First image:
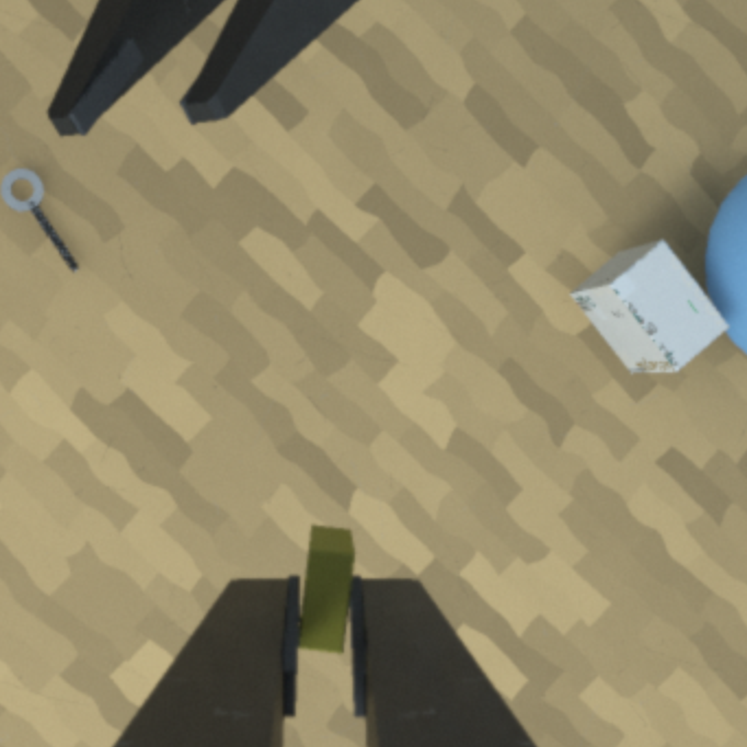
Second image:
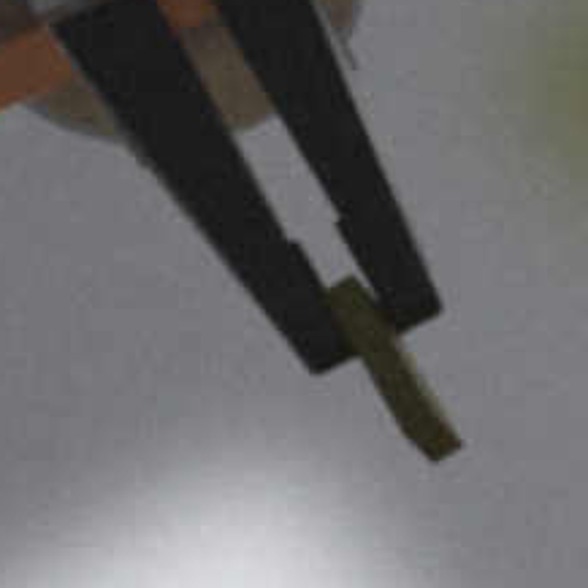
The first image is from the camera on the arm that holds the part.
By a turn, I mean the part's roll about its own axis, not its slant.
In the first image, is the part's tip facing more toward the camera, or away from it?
Away

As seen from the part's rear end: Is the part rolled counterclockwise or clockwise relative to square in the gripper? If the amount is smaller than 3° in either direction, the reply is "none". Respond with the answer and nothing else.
Clockwise

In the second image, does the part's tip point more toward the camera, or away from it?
Toward
